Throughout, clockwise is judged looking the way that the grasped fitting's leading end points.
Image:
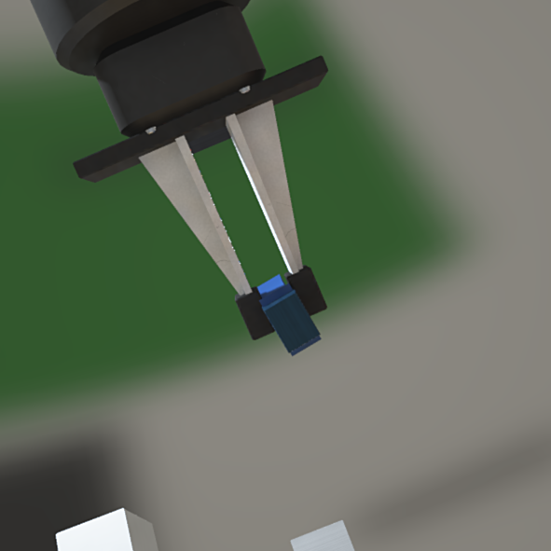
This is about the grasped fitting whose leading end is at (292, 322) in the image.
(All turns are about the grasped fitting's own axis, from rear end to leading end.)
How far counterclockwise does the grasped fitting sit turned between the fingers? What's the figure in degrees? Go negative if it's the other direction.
-7.0

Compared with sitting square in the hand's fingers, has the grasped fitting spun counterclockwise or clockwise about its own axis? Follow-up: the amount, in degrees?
Clockwise, 7.0 degrees

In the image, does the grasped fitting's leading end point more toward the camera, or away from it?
Toward
